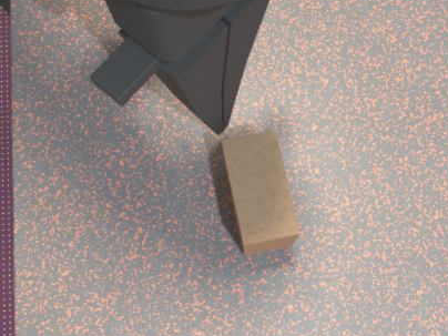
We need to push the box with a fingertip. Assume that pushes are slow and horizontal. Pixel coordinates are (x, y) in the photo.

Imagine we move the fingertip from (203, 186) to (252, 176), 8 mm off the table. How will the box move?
It slides, and turns clockwise by about 40° (seen from above).
